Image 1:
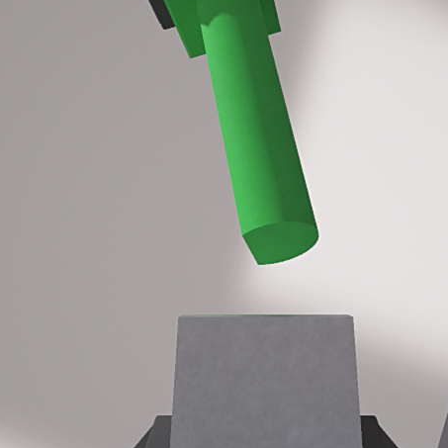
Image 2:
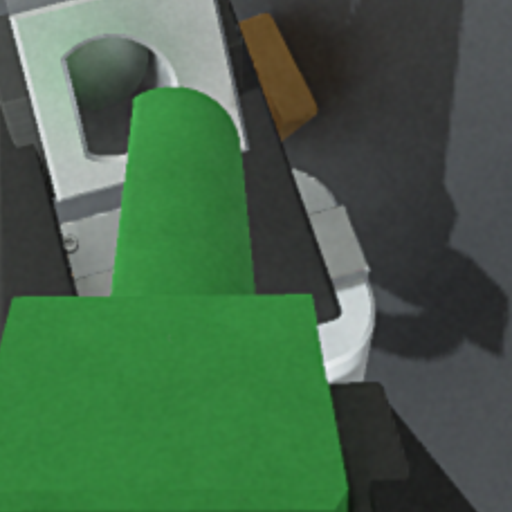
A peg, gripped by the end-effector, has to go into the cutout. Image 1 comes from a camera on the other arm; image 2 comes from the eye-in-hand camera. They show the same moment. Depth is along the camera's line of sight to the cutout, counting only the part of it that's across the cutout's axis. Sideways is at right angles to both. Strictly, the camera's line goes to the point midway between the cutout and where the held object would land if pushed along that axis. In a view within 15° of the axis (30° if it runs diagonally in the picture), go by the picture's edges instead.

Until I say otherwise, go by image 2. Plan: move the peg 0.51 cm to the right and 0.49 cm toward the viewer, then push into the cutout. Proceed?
Not yet. That move goes the wrong way. Swing the peg's tail end 11 degrees to the right, pivoting on its tip. Roll it 11 degrees anticlockwise, as seen from its tail end. Move the peg 0.51 cm to the left and 0.49 cm toward the viewer. Then push it straight in.
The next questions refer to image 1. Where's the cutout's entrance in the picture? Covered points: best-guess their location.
(247, 338)
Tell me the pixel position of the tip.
(275, 244)
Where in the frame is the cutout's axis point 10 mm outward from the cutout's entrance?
(248, 295)
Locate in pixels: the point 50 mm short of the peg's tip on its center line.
(237, 74)
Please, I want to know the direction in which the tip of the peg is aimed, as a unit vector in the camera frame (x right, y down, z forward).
[0.19, 0.89, -0.41]
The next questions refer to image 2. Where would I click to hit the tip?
(173, 149)
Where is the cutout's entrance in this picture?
(112, 98)
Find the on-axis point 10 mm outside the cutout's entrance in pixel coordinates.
(120, 116)
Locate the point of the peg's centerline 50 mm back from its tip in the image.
(168, 309)
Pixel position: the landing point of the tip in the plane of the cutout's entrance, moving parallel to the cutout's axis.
(152, 110)
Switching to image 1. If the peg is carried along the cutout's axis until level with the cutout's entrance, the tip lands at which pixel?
(275, 332)
